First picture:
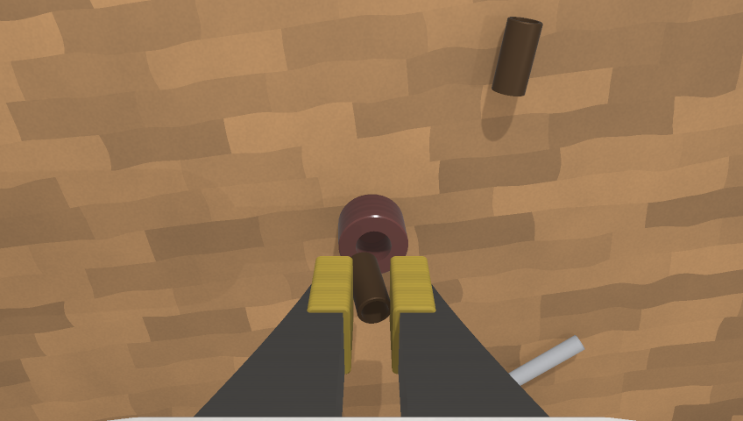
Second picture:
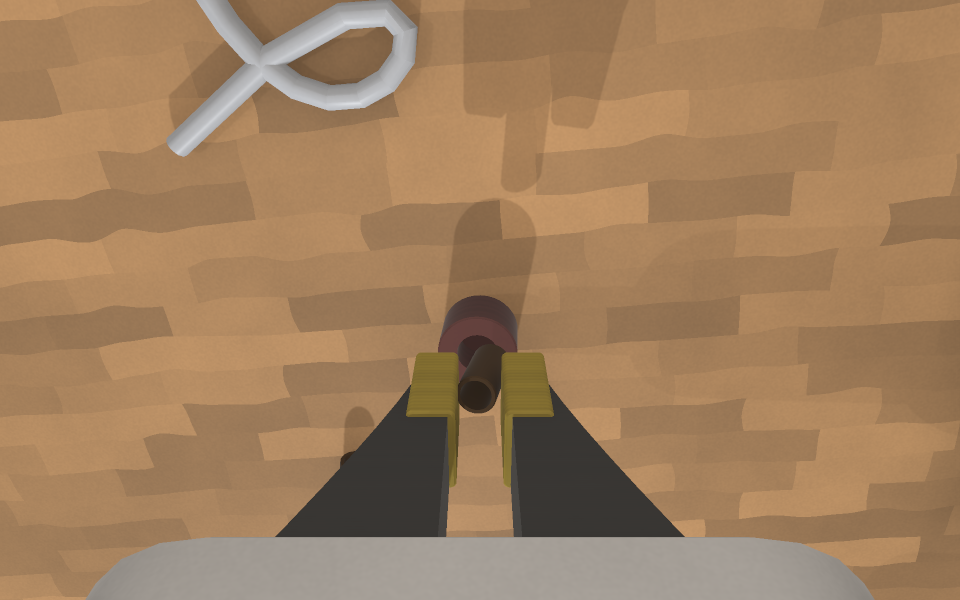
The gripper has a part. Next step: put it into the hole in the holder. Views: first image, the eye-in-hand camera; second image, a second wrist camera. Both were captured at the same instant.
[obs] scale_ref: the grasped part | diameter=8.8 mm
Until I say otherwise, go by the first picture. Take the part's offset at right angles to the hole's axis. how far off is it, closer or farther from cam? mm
farther, 1.3 mm
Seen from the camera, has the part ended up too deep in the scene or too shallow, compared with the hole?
Too deep
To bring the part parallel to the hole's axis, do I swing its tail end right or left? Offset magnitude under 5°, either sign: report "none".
Left
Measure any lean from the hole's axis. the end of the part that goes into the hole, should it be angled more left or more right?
right
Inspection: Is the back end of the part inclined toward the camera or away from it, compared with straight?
The back end is inclined 6° away from the camera.
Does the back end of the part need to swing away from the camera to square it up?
No
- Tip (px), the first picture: (361,265)
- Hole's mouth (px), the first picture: (373,246)
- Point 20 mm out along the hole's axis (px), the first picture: (378,289)
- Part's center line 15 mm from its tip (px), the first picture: (372,302)
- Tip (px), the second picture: (491,361)
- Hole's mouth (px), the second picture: (477,353)
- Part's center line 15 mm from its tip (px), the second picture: (478,389)
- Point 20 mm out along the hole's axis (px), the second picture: (472,397)
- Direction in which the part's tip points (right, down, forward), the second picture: [0.20, -0.31, 0.93]
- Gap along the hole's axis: 6.6 mm
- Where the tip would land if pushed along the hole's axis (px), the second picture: (492,348)
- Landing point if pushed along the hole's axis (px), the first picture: (360,251)
